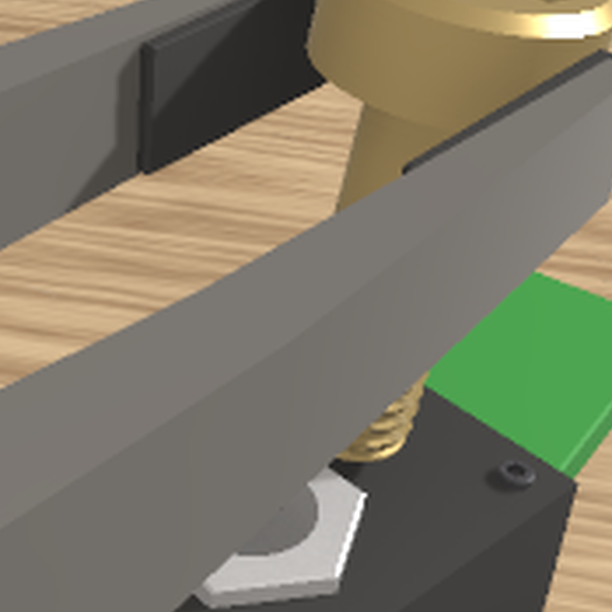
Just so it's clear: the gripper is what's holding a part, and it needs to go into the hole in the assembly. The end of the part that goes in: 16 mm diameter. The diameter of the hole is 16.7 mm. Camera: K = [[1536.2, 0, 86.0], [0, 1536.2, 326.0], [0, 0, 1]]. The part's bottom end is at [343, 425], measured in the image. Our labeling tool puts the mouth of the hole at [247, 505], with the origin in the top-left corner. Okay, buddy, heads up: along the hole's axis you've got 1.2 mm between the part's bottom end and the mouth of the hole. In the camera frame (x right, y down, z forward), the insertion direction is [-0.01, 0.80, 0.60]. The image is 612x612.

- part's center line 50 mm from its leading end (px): [452, 51]
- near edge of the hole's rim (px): [239, 555]
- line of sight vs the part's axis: 56°
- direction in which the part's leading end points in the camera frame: [-0.14, 0.83, 0.54]
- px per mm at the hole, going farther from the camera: 5.9
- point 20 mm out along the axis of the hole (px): [260, 372]
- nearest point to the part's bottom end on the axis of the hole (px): [248, 497]
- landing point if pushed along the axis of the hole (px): [342, 432]

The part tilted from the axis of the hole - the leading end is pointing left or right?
left

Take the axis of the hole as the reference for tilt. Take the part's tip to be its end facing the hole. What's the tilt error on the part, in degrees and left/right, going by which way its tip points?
7° left

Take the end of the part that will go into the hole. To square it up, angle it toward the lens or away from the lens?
Away from the lens

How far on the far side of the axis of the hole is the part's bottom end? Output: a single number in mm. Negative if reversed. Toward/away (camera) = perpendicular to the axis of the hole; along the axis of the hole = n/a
15

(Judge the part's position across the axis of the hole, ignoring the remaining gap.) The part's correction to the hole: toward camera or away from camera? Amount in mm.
Toward camera, 15 mm.
